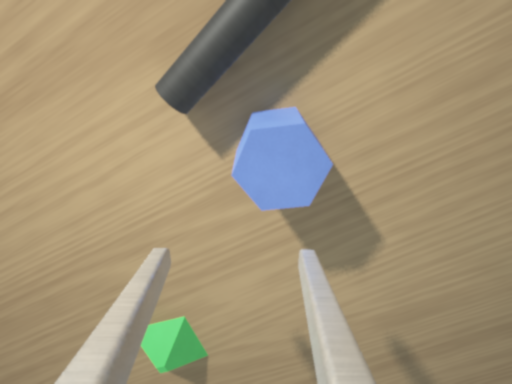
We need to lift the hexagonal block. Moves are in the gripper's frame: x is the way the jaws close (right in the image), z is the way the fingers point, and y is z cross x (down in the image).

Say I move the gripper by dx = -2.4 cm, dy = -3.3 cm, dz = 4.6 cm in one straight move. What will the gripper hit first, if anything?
The hexagonal block

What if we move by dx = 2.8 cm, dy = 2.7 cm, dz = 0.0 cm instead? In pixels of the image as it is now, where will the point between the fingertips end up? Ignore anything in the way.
(293, 302)

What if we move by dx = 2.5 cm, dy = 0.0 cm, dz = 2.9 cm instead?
(286, 223)

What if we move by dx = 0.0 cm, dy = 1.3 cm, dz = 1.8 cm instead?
(237, 254)
